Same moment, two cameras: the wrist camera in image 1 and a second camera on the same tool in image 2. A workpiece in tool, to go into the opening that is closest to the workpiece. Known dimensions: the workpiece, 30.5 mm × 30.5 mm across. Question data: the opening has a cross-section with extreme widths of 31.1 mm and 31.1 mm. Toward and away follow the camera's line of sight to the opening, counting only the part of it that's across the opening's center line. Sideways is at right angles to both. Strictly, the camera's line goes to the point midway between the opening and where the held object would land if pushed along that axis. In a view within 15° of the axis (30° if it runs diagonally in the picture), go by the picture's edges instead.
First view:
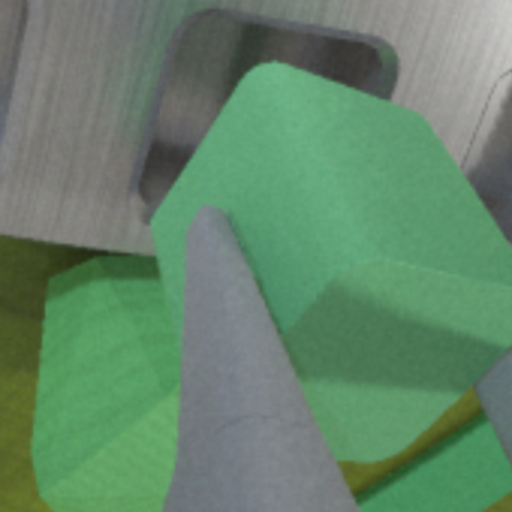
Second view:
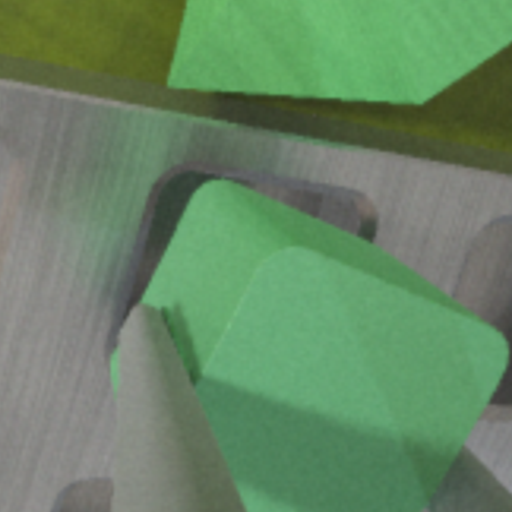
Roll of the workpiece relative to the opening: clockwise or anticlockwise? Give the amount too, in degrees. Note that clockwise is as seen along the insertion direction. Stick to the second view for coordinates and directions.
Clockwise, 12.2°
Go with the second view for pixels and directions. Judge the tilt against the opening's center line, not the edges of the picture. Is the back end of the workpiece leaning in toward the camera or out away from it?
toward
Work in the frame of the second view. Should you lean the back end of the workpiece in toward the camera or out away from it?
away
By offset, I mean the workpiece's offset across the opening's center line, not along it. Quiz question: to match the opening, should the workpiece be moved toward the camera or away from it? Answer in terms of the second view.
Away from it
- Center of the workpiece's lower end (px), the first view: [292, 179]
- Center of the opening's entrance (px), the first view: [264, 136]
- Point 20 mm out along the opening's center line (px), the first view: [303, 214]
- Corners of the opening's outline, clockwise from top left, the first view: [189, 17], [394, 52], [325, 235], [133, 213]
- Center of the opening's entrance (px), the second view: [243, 292]
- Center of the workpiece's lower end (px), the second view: [254, 320]
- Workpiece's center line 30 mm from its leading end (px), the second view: [321, 416]
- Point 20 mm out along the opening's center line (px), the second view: [283, 362]
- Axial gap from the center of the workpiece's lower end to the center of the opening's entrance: 10.4 mm
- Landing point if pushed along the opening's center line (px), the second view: [235, 286]
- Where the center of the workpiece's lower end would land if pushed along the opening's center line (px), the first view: [272, 141]
